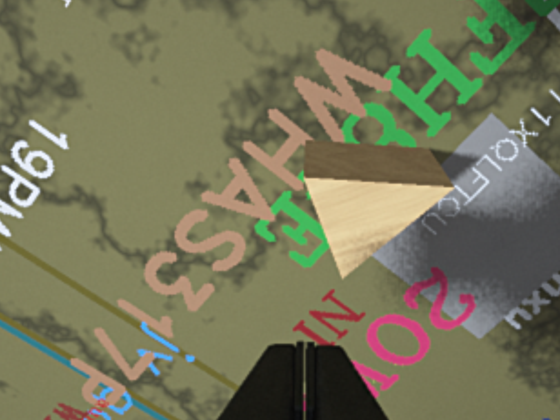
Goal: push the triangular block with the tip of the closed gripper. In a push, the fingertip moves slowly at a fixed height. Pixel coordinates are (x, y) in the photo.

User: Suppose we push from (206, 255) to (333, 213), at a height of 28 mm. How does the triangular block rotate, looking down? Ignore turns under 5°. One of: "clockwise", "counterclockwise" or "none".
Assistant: none
